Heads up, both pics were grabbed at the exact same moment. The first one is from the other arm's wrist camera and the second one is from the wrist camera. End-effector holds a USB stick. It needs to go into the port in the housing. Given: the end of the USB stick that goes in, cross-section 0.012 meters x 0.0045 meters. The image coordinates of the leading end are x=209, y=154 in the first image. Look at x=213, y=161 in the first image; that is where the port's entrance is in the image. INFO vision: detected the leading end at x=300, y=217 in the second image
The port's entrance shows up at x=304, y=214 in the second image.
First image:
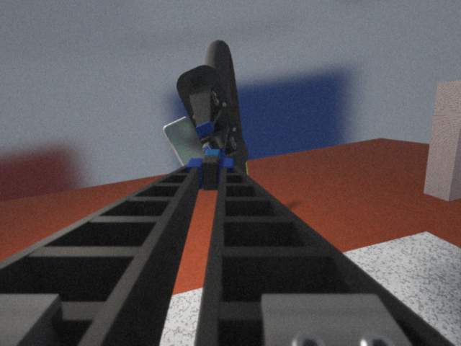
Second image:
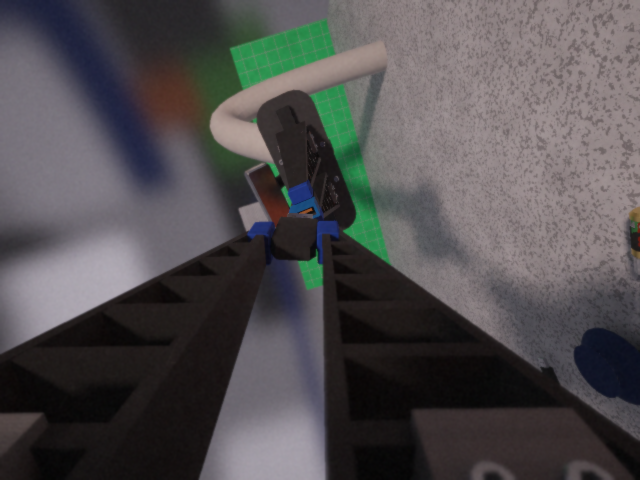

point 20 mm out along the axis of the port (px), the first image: x=215, y=152
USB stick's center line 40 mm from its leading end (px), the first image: x=211, y=141
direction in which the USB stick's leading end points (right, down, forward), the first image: [0.04, 0.36, -0.93]
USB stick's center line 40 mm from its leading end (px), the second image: x=293, y=248
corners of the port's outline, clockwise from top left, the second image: x=292, y=214, x=313, y=206, x=316, y=214, x=295, y=222
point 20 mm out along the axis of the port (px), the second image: x=303, y=227
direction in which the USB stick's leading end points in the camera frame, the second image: [0.00, -0.35, 0.94]
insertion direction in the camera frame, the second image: [-0.02, -0.39, 0.92]
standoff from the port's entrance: 16.5 mm
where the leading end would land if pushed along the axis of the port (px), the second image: x=301, y=207
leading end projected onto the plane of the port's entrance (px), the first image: x=207, y=161
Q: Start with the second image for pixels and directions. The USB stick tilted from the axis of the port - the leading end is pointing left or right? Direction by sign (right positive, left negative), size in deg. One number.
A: 1
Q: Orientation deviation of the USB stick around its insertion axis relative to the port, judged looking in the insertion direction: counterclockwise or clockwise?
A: clockwise
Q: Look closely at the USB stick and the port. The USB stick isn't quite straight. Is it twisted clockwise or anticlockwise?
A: clockwise
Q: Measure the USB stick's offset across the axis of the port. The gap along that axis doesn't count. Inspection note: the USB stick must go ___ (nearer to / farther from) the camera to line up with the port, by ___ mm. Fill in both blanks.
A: Farther from, 3.6 mm
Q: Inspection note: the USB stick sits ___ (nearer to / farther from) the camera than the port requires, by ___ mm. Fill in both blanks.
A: Nearer to, 3.6 mm
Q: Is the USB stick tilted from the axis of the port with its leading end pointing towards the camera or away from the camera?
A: away
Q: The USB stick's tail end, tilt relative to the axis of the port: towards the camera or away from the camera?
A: towards
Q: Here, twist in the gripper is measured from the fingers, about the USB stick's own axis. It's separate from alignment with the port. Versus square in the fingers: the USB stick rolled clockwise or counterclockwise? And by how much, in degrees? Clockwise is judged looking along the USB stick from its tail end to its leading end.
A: clockwise, 4°
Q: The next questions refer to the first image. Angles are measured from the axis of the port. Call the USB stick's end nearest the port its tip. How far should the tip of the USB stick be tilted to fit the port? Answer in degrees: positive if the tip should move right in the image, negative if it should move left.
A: -2°
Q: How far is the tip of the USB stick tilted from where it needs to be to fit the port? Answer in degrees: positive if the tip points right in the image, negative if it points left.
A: +2°
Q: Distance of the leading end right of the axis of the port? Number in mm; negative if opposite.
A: -3.8
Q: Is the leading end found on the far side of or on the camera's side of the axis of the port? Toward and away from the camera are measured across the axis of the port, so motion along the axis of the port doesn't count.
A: far side
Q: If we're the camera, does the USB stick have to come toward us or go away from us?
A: toward us
